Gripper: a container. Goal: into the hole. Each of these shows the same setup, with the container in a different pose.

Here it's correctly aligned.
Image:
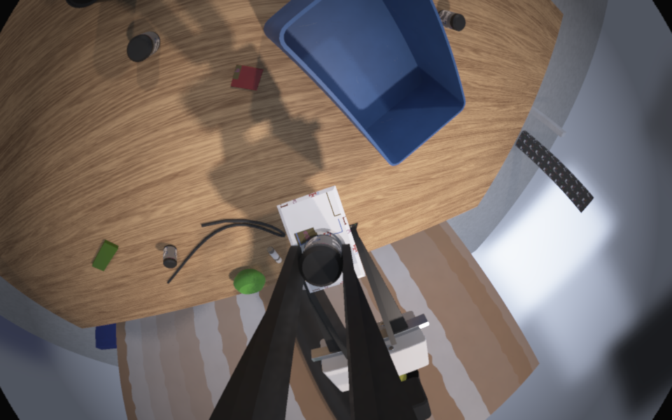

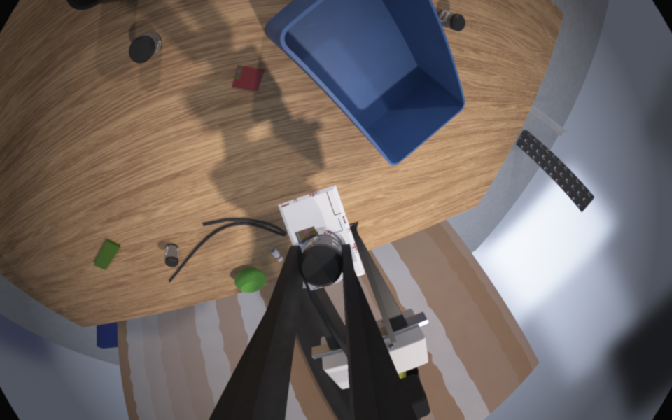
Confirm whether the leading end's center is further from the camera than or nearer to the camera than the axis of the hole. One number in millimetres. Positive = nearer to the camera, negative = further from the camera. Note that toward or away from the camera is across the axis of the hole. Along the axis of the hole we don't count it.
-0.1
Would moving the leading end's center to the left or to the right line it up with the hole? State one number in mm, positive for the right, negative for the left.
0.0

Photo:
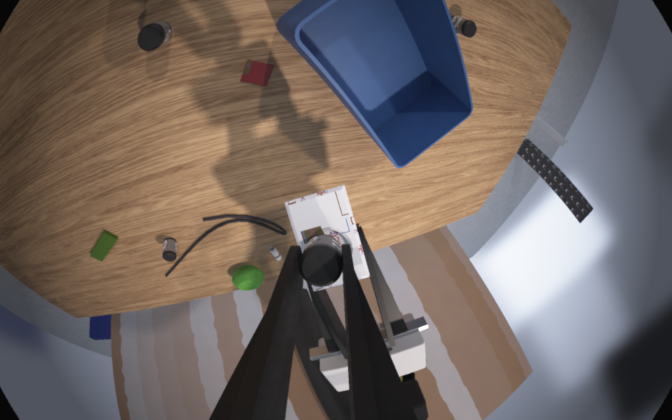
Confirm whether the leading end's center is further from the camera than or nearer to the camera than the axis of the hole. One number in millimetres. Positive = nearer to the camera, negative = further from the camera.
-1.1
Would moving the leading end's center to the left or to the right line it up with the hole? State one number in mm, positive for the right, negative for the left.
3.4

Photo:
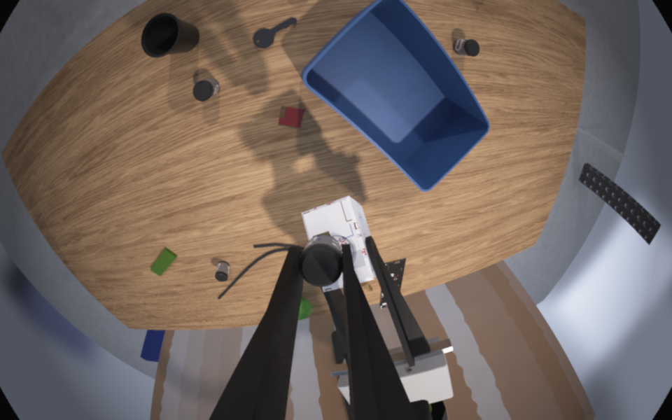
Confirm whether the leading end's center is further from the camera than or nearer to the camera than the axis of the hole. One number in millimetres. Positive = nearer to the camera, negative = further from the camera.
-1.6
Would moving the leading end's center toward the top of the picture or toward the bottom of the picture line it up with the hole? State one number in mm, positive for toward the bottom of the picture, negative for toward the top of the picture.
2.2

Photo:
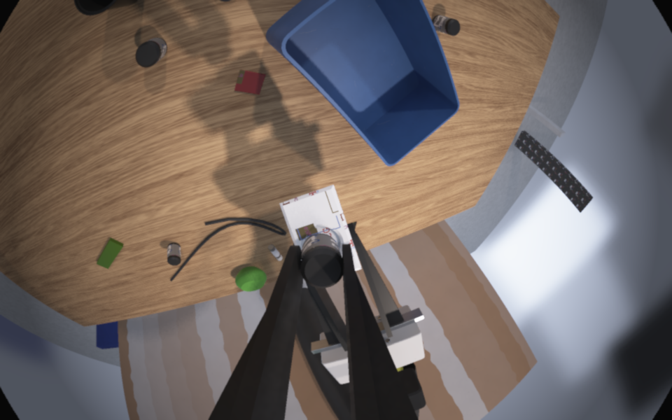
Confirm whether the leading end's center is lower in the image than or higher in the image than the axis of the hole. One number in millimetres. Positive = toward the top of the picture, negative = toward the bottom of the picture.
0.5
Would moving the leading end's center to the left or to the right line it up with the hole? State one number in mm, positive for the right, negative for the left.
0.9

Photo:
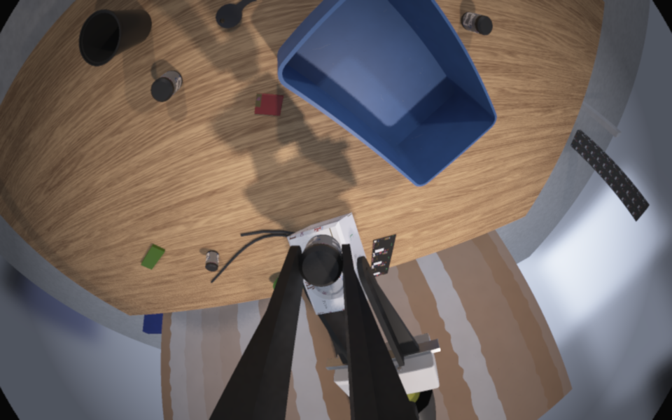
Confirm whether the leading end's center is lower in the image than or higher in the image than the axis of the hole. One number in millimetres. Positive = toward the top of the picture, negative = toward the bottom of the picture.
21.1
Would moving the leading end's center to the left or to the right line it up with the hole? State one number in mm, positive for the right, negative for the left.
0.1

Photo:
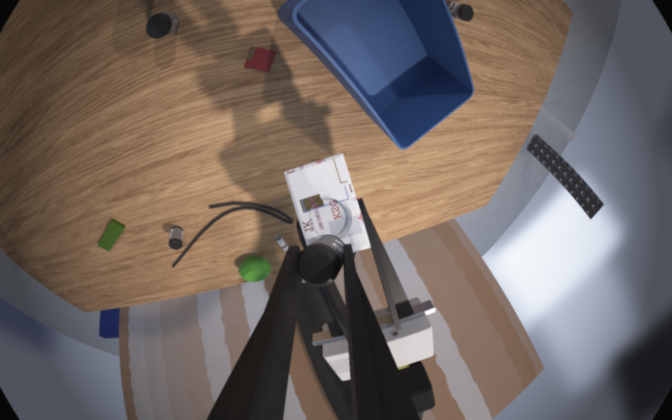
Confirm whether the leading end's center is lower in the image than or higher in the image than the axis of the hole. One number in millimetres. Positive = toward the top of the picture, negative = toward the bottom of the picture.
-18.7
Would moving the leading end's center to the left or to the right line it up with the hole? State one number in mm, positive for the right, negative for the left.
-0.7

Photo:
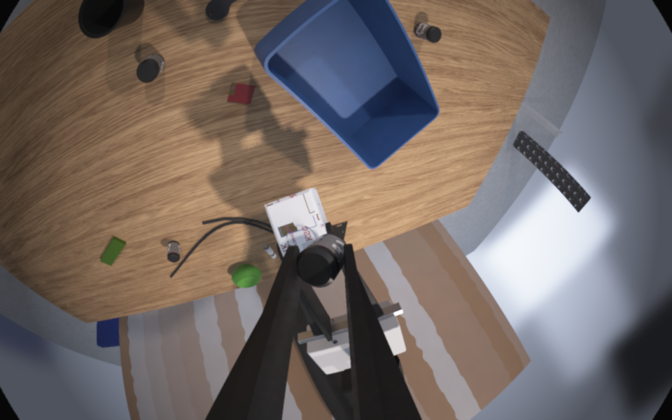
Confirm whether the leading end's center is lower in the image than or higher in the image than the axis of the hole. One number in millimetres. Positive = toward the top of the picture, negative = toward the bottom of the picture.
2.7
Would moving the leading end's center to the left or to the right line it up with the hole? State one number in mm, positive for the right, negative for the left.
-21.9
